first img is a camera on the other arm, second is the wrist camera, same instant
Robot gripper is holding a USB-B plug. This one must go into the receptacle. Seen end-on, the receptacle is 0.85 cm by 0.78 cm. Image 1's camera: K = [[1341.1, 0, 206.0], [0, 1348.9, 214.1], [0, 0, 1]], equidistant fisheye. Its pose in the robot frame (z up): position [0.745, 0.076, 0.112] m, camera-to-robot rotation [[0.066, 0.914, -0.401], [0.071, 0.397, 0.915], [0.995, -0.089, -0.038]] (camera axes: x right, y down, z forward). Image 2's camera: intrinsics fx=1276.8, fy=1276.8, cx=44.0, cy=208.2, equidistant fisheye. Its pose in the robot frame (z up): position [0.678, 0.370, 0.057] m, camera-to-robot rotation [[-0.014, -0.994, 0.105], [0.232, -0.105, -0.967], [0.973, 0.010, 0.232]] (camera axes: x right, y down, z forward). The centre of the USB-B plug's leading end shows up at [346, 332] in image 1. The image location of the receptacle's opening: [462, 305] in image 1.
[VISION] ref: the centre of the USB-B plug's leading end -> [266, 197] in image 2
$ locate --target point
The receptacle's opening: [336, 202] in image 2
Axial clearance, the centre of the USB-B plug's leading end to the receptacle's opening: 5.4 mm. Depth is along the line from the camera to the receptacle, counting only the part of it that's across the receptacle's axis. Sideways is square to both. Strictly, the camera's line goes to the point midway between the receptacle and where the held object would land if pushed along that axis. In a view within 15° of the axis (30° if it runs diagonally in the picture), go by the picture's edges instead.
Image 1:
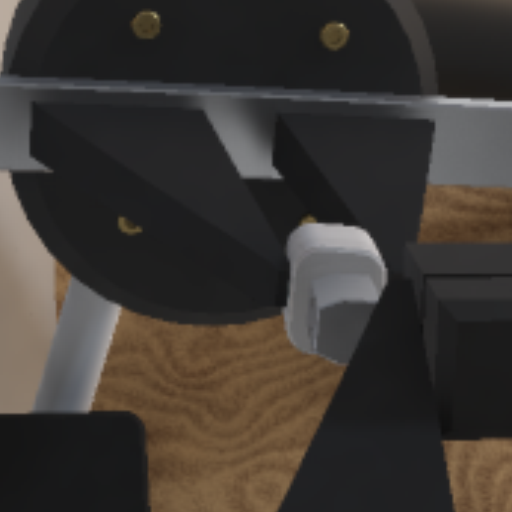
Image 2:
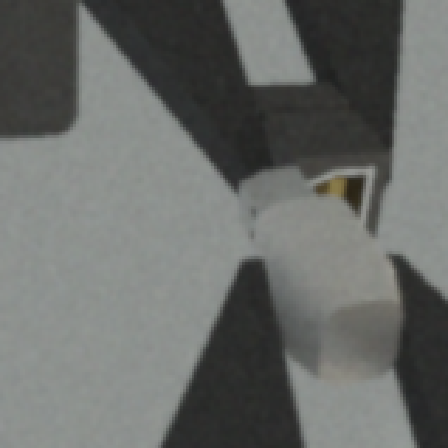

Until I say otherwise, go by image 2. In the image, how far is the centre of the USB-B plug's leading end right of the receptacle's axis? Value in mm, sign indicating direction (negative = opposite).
-7.0
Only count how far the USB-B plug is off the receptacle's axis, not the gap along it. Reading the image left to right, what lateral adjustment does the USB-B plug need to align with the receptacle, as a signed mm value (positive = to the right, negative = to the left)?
+7.0 mm
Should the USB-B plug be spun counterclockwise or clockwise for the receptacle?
Clockwise
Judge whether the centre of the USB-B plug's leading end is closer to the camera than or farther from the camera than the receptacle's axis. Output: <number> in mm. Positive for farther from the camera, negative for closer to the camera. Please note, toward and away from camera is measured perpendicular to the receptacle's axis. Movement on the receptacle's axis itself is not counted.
-11.3
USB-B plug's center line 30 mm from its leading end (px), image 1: [324, 266]
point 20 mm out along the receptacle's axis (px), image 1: [433, 260]
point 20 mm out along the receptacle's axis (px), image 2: [396, 285]
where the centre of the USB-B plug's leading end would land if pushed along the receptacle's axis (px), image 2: [253, 176]
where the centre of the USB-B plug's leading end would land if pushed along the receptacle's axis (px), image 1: [351, 347]
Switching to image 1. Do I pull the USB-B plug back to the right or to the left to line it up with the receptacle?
right
